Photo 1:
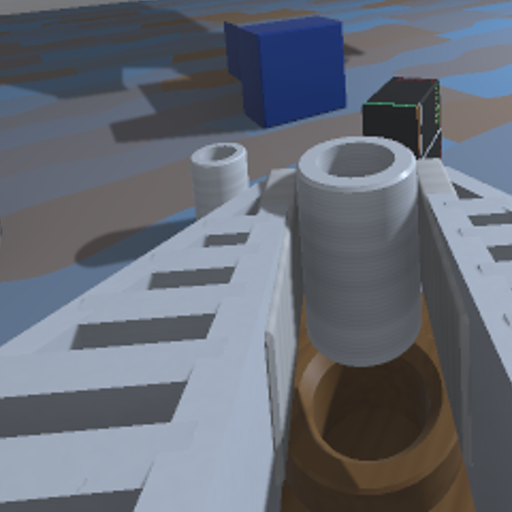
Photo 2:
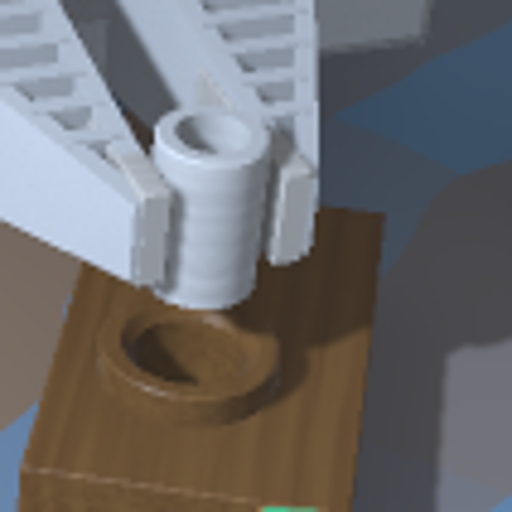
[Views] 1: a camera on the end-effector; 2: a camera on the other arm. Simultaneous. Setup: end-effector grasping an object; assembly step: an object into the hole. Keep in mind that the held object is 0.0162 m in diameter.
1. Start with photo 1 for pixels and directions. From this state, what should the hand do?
It's lined up and straight, so push it straight in.
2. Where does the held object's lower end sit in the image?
(364, 317)
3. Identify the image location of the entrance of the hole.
(370, 387)
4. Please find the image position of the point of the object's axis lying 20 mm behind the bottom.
(356, 183)
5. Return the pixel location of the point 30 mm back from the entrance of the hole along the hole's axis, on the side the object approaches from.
(359, 192)
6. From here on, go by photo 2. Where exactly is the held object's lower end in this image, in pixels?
(198, 277)
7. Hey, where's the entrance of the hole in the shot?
(190, 342)
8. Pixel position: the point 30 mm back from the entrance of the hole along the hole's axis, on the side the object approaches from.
(208, 165)
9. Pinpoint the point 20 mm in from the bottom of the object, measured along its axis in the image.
(211, 155)
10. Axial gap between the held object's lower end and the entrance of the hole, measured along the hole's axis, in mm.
11 mm
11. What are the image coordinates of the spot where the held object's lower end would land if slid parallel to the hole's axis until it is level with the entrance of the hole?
(191, 341)
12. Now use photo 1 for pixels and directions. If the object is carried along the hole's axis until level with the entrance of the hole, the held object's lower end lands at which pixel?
(368, 388)
